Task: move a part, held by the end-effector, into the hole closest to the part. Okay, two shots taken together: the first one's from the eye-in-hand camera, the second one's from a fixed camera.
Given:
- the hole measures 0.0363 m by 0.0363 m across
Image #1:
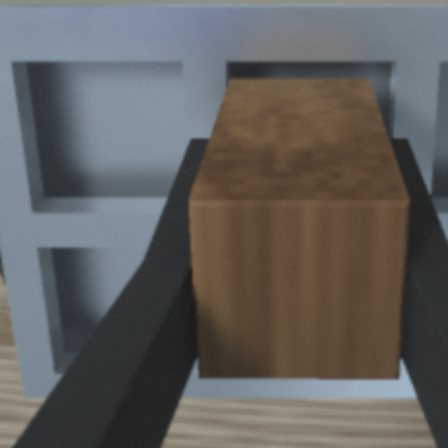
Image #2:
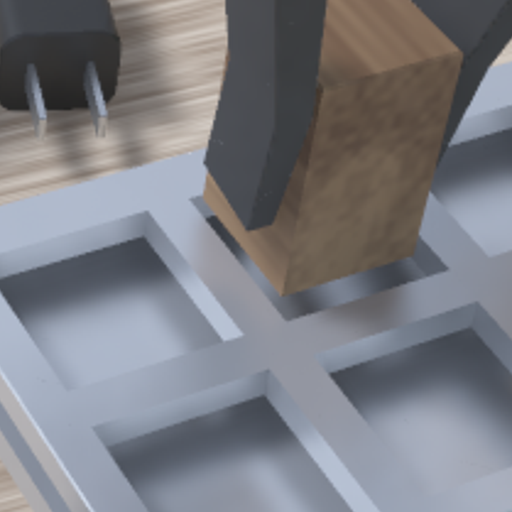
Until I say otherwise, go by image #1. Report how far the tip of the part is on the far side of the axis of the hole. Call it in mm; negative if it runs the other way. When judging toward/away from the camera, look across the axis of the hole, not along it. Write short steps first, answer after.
Image #1: tip at [299, 141], hole at [310, 139]
Image #2: tip at [306, 228], hole at [317, 233]
Let g be the gap along the axis, d the offset away from image #1's camera, and s the offset to the right in image #1
s ≈ -2.5 mm
In image #1 it looks 0.2 mm out along the axis: 0.42 g + 0.91 d + 0.02 s = 0.2
In image #2 it looks 0.5 mm out along the axis: 0.75 g - 0.5 d + 0.44 s = 0.5
Solving: g = 1.8 mm, d = -0.5 mm
Final answer: -0.5
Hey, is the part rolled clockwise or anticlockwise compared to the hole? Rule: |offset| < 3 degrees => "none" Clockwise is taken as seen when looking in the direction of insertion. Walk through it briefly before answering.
Across its tip, its midline runs from [234, 141] to [363, 141]
Matched to the hole, that would run from [234, 141] to [363, 141]
So it's rolled about 0°
Final answer: none
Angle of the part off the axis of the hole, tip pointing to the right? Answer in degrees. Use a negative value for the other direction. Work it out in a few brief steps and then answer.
Tip at [299, 141]
30 mm back along its center line: [299, 217]
If it were straight, that would be at [299, 217]
The difference has a component of 0.0 px to the left
At about 5.9 px/mm, that's 0.0 / 5.9 = 0.0 mm
Its rear end leans asin(0.0 / 30) = 0° that way
Final answer: 0
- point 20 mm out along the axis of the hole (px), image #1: [312, 185]
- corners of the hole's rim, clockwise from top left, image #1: [225, 61], [396, 61], [389, 212], [230, 212]
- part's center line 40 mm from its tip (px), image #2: [340, 65]
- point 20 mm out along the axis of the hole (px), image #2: [334, 155]
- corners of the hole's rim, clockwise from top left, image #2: [188, 198], [346, 152], [450, 269], [286, 321]
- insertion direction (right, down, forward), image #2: [-0.05, 0.76, 0.65]
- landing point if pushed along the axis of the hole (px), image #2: [305, 235]
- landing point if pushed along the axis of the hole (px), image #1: [299, 138]
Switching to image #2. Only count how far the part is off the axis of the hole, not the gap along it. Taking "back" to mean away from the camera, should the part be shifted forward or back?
back
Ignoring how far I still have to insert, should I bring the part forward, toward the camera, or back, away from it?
I should bring it back.
